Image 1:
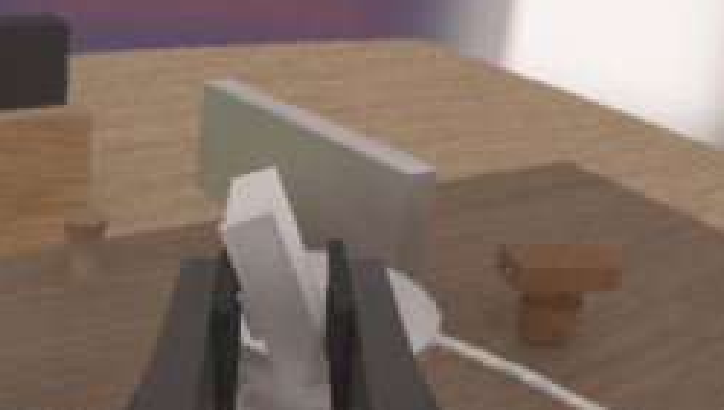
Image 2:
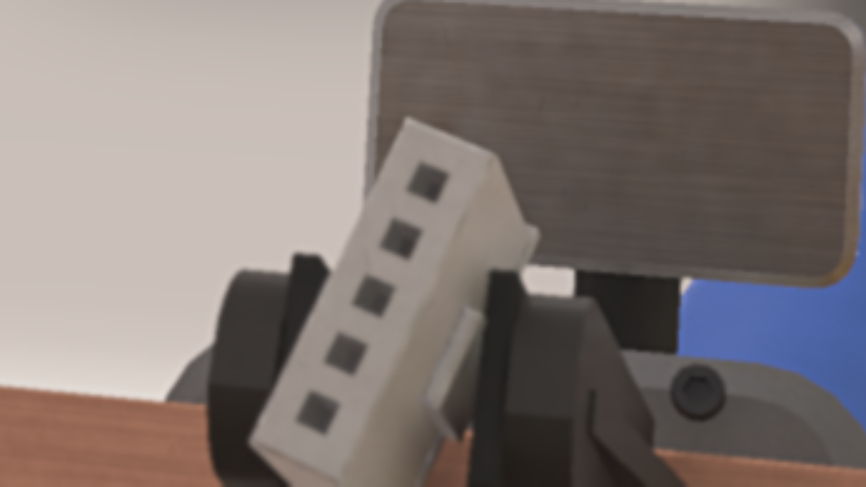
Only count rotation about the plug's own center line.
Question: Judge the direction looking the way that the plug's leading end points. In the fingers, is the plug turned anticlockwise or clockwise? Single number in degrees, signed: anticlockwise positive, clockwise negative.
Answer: +19
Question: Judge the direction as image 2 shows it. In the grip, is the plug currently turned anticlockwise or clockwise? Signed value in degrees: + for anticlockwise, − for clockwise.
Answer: -19
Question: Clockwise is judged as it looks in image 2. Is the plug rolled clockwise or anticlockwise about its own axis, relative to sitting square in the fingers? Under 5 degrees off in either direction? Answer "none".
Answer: Clockwise
